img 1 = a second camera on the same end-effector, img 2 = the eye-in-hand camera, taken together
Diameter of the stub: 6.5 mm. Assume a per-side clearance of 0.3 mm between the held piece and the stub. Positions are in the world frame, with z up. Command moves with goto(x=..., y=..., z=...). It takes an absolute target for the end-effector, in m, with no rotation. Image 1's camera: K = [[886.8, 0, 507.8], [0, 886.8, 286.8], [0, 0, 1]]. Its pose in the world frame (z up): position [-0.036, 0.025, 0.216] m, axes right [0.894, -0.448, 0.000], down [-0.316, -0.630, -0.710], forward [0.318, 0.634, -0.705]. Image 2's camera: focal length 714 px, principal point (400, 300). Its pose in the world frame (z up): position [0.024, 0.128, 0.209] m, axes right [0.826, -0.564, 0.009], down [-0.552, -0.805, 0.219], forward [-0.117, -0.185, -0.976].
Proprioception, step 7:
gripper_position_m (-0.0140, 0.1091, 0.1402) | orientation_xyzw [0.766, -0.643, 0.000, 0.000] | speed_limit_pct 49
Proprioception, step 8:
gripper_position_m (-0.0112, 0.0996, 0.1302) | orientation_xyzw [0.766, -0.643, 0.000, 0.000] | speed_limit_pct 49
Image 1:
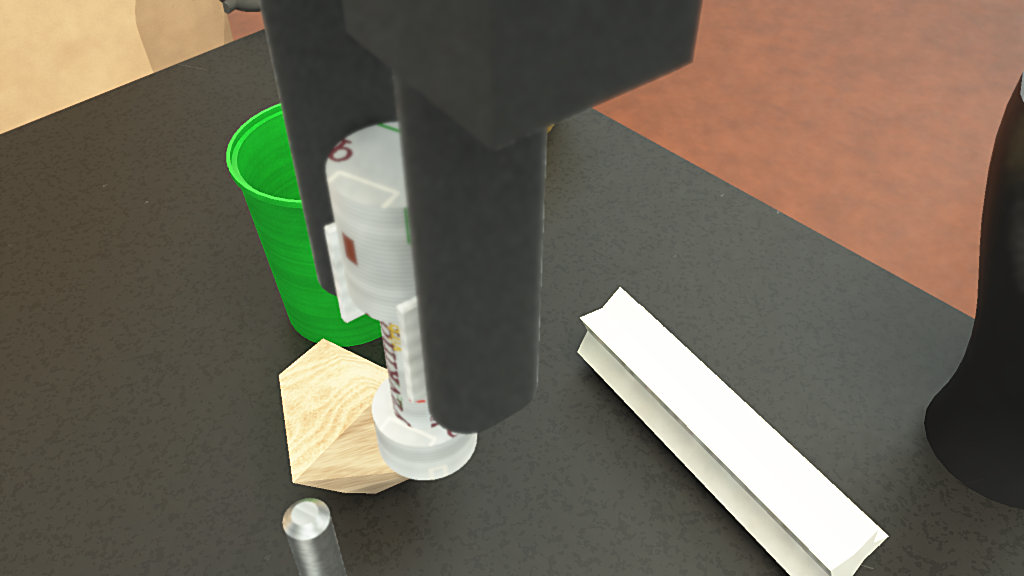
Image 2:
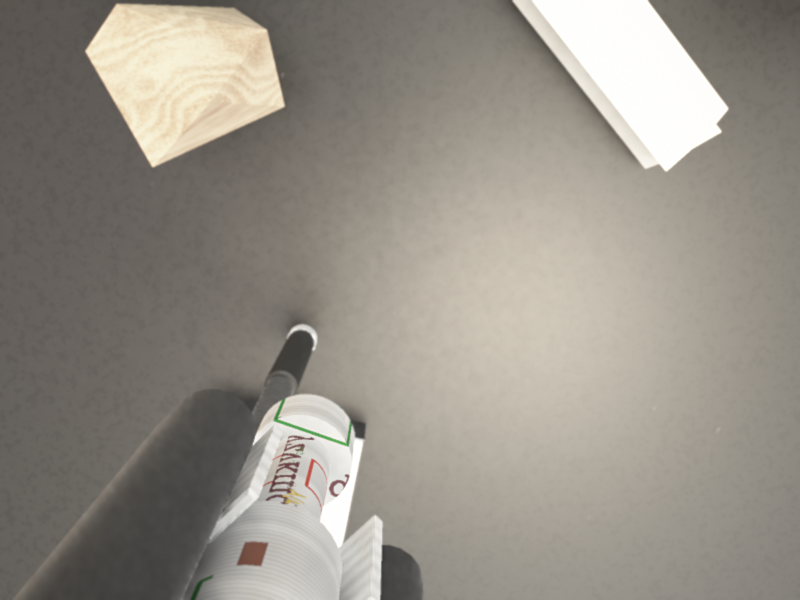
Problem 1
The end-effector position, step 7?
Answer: (-0.0140, 0.1091, 0.1402)

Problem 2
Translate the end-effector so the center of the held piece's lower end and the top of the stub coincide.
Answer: goto(x=-0.0312, y=0.0958, z=0.1301)
